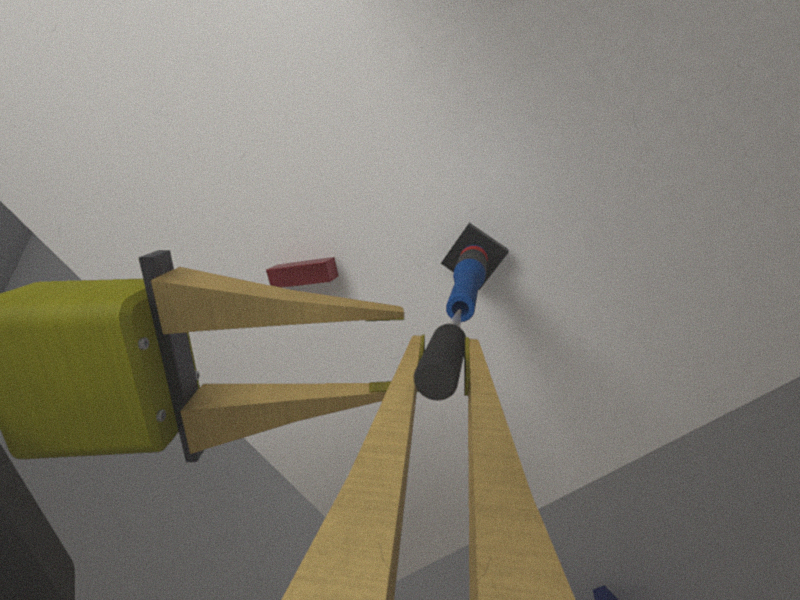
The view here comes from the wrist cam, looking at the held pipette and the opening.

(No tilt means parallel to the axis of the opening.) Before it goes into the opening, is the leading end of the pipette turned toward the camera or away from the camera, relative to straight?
away
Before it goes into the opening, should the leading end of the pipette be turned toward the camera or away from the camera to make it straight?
toward
